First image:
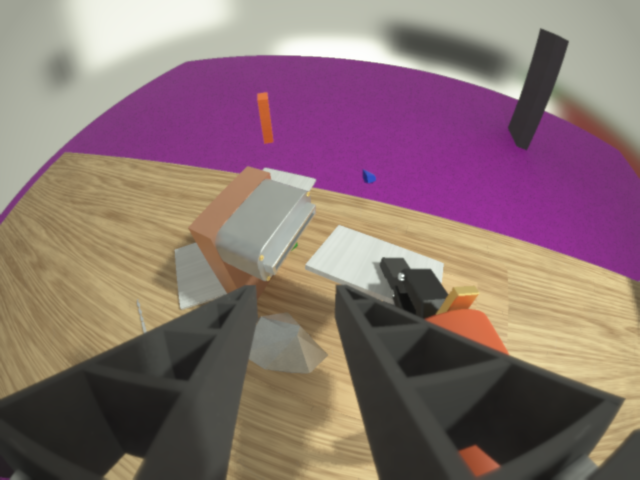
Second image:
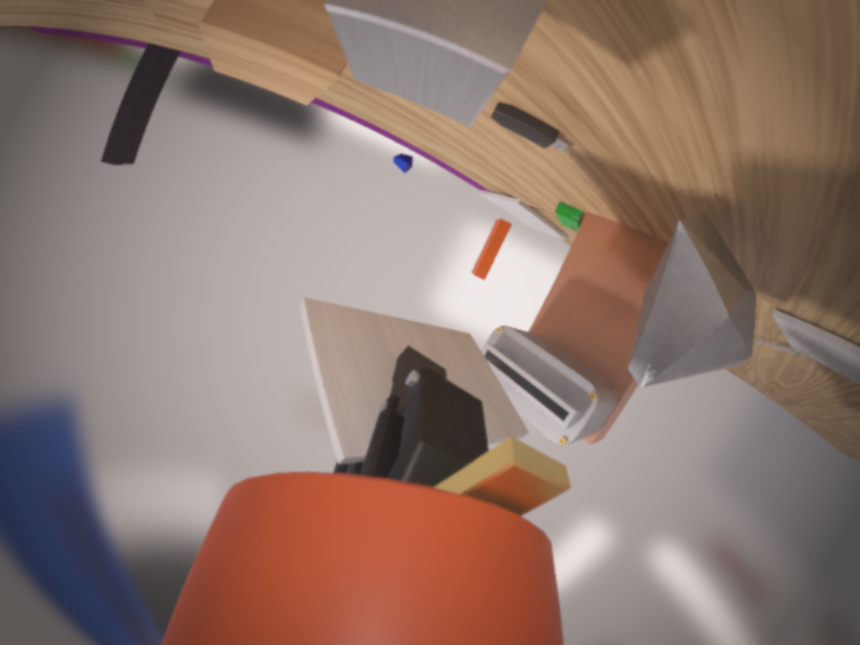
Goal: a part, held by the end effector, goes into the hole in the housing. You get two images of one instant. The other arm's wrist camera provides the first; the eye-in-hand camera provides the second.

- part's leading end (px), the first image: [323, 244]
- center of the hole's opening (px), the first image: [296, 237]
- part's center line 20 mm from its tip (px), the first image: [346, 253]
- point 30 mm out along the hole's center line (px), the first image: [329, 250]
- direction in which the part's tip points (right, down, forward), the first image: [-0.90, -0.34, 0.28]
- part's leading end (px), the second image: [495, 382]
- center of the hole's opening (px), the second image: [523, 382]
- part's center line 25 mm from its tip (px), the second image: [464, 380]
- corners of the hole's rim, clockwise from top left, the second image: [487, 349], [569, 412], [563, 421], [483, 357]
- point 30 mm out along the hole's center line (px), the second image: [492, 381]
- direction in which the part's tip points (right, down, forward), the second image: [0.72, 0.16, 0.67]
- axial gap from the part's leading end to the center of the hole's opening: 23.9 mm
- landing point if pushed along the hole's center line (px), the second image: [519, 383]
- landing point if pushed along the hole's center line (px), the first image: [297, 234]
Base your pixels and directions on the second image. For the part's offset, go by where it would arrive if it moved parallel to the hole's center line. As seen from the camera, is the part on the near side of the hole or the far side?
far
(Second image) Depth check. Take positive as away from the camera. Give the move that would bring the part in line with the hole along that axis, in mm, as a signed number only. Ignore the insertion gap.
-2.7
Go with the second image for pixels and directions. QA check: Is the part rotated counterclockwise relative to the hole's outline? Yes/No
No
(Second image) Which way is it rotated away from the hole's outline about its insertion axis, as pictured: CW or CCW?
CW
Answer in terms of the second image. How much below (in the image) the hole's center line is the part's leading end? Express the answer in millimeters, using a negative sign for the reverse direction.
0.2
